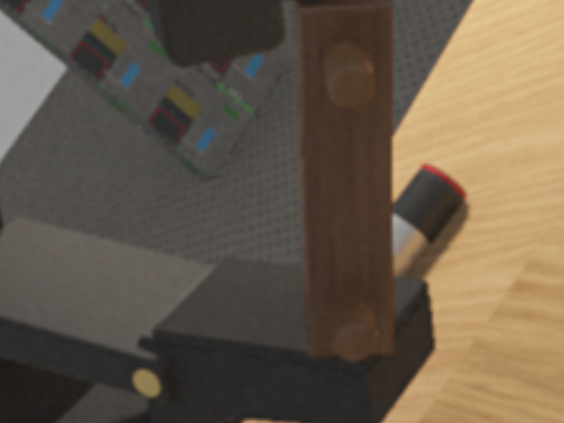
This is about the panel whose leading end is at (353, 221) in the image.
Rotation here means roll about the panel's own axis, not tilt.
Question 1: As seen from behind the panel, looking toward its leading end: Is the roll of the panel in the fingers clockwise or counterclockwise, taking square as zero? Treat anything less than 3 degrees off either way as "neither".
Counterclockwise
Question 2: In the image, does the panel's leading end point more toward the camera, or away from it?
Toward
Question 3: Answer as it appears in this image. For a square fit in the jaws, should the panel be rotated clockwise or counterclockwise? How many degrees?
Counterclockwise, 5 degrees
